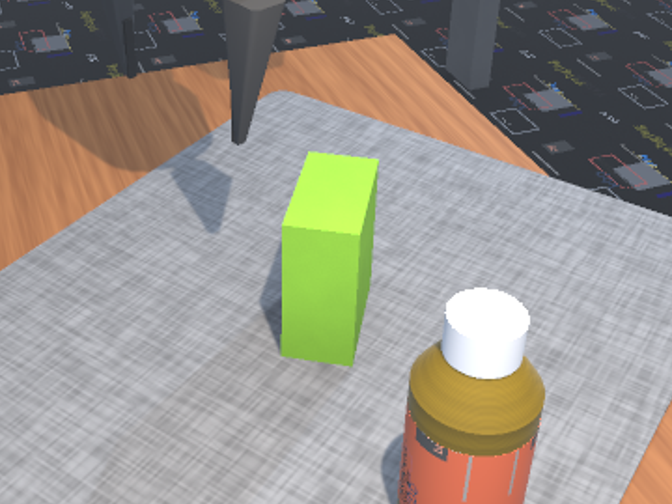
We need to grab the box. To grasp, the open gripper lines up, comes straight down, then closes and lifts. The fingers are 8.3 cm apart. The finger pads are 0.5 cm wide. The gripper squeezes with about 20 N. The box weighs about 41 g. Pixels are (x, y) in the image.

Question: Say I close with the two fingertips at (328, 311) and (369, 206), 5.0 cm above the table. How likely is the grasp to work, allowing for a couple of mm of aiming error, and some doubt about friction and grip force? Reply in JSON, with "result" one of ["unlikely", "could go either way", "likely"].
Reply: {"result": "could go either way"}
